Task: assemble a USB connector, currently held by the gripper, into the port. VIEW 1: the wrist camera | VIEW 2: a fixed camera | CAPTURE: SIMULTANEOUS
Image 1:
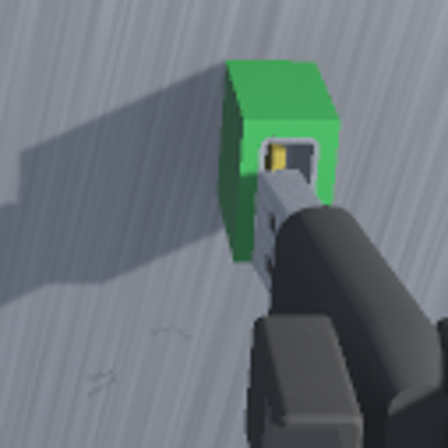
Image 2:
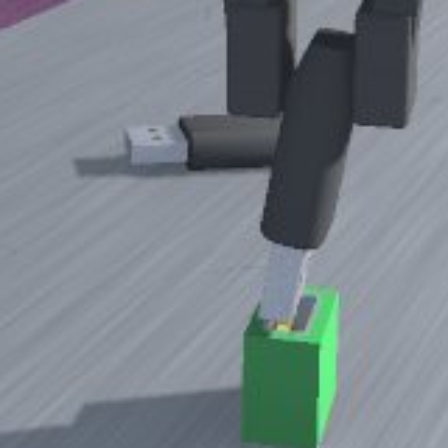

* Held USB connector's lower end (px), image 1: (274, 216)
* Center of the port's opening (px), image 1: (285, 193)
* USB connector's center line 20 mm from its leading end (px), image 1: (337, 315)
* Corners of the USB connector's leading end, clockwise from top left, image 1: (258, 170), (297, 167), (289, 261), (251, 265)
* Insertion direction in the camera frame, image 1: [0.00, -0.40, 0.92]
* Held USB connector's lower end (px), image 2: (280, 305)
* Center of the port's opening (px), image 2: (292, 312)
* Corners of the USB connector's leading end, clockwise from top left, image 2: (272, 285), (302, 293), (288, 327), (256, 318)
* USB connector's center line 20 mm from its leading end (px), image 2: (307, 173)
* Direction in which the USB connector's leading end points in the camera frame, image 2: [-0.17, 0.96, 0.23]
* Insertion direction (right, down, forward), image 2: [-0.01, 0.98, 0.20]
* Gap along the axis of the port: 0.0018 m
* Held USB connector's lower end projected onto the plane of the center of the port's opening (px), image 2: (280, 317)
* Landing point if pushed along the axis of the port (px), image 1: (271, 208)

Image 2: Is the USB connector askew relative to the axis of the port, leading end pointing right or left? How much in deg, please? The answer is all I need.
9° left

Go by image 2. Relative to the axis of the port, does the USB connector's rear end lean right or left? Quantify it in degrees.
9° right

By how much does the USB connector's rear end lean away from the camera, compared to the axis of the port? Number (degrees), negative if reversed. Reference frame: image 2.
-1

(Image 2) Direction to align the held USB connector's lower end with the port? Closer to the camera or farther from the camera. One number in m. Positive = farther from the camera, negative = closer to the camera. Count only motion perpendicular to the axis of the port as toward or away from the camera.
+0.0018

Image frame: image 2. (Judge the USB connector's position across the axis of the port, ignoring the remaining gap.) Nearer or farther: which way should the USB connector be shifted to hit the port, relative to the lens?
Farther

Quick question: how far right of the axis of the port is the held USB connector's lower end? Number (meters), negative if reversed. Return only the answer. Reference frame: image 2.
-0.0017

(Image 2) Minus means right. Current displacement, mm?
1.7 mm
